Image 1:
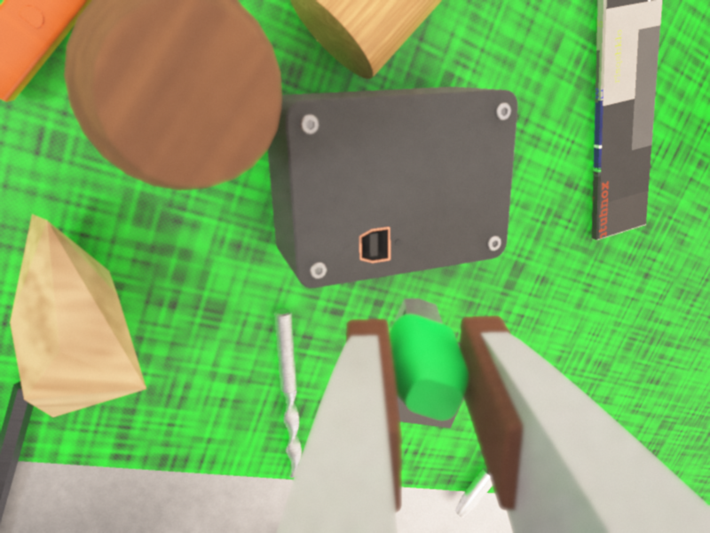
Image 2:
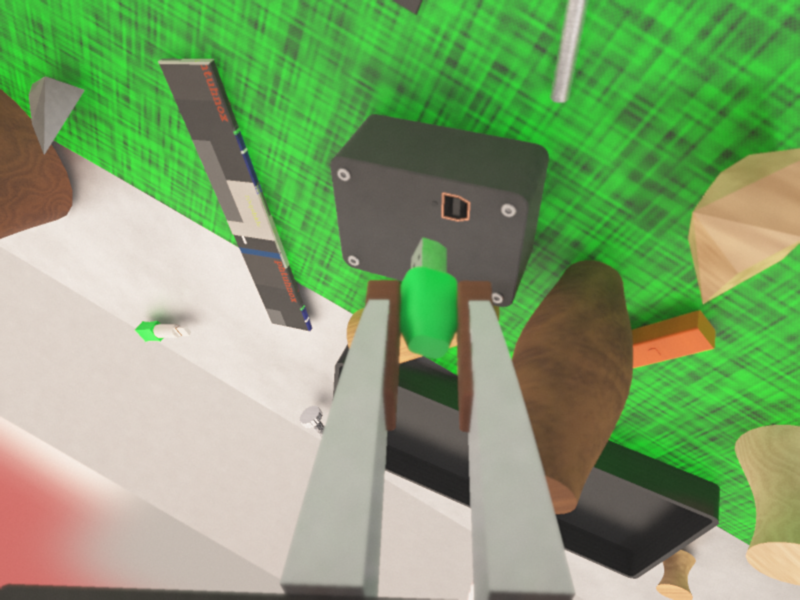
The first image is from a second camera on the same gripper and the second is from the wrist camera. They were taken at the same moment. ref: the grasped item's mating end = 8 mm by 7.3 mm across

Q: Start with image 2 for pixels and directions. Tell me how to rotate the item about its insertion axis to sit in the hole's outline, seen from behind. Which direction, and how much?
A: Counterclockwise, 22 degrees

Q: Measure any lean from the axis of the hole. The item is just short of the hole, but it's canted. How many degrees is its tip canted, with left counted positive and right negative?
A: +18°

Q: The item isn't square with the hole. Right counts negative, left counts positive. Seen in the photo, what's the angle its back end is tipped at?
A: -18°

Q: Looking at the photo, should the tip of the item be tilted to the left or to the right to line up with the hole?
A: To the right.

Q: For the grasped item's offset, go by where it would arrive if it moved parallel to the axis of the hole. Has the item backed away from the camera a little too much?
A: No

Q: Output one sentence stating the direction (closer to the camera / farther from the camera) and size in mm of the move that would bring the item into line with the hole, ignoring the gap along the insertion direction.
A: Move it 7.3 mm farther from the camera.

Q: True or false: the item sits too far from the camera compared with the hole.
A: False

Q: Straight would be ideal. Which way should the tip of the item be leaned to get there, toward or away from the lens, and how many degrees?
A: Toward the lens, 7°
